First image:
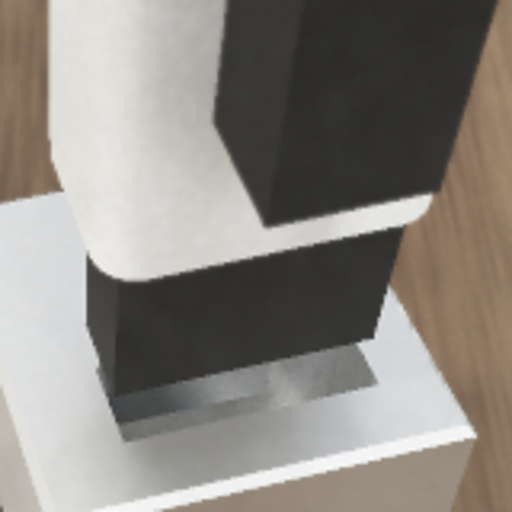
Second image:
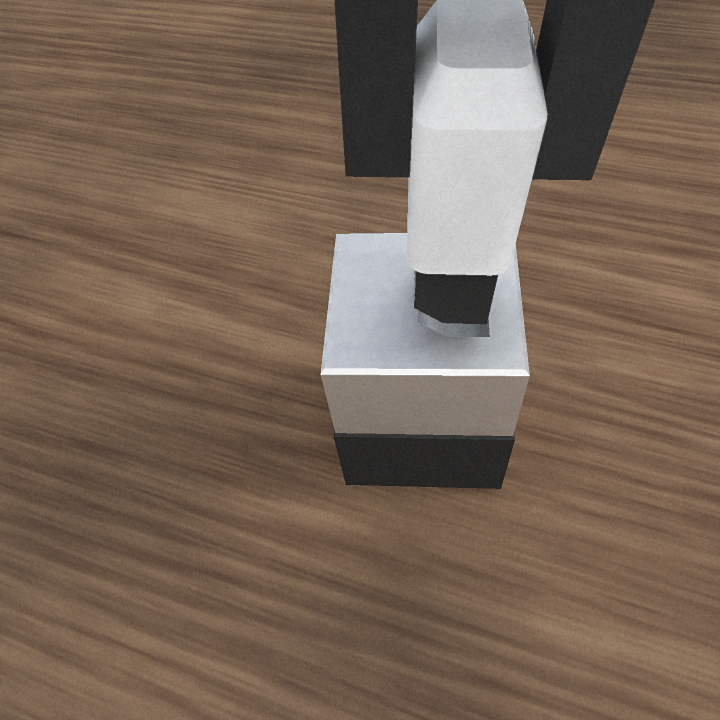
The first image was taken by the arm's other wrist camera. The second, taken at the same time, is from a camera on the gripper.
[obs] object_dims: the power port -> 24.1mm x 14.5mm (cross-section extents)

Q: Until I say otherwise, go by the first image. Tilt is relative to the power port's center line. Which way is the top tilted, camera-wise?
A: Toward the camera.
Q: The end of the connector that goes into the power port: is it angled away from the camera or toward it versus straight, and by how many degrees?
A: Away from the camera, 3°
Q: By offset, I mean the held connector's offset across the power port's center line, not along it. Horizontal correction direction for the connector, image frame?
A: right
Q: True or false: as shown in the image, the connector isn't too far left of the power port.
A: False
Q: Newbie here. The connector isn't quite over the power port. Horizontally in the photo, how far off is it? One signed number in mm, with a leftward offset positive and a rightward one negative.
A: +1 mm
